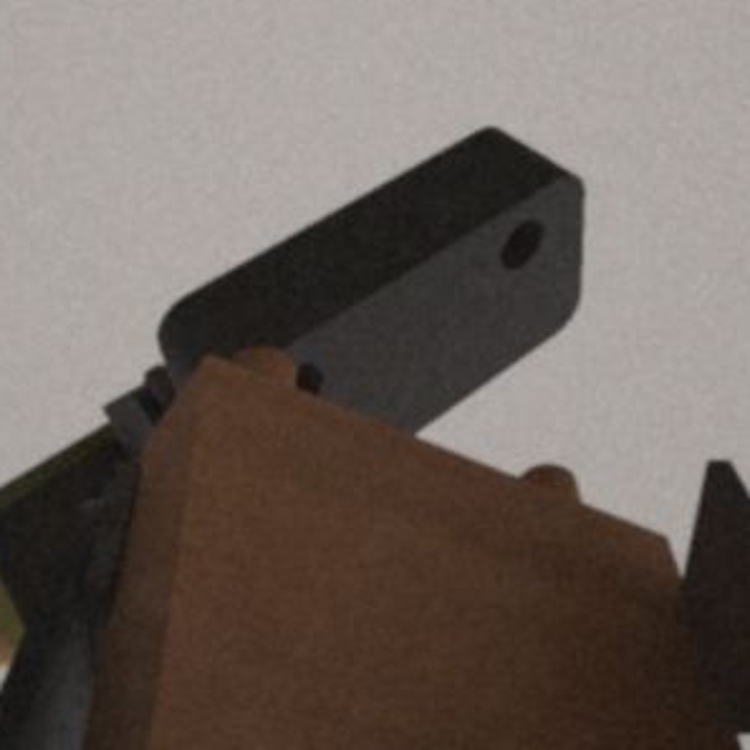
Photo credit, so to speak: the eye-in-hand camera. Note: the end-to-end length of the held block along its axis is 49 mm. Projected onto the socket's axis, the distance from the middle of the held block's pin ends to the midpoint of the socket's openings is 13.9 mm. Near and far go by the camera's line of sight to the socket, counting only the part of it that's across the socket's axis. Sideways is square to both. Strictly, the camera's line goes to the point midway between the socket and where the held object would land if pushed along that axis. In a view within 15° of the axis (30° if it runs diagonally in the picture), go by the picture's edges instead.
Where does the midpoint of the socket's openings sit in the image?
(416, 313)
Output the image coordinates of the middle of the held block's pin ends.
(410, 426)
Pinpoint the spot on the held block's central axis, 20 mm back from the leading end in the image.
(428, 595)
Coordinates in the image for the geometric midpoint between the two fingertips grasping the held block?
(420, 533)
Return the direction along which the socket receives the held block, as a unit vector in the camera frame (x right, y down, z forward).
[-0.56, -0.43, 0.71]
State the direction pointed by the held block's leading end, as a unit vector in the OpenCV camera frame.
[-0.01, -0.53, 0.85]
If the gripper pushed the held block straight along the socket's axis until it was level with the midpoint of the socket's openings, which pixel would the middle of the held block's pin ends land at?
(340, 353)
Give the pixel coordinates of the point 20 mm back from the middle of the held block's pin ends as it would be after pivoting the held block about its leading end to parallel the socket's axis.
(539, 560)
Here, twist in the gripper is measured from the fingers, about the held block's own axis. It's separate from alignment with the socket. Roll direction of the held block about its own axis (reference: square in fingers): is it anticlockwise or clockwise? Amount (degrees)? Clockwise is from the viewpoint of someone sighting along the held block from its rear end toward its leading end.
30° clockwise
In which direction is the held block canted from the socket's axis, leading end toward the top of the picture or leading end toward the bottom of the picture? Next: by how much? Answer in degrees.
28° up
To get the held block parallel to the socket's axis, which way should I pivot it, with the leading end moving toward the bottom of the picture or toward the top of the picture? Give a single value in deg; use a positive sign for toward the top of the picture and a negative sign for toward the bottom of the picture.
-28
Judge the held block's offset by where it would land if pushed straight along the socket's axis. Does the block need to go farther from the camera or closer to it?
Farther from the camera, by 6.2 mm.
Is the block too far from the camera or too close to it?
Too close to the camera, by 6.2 mm.
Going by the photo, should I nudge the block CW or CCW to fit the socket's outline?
Nudge it 39° CCW.
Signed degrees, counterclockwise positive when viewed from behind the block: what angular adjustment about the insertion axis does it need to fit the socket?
+39
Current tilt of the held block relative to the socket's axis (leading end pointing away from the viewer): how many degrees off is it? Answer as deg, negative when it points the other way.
20
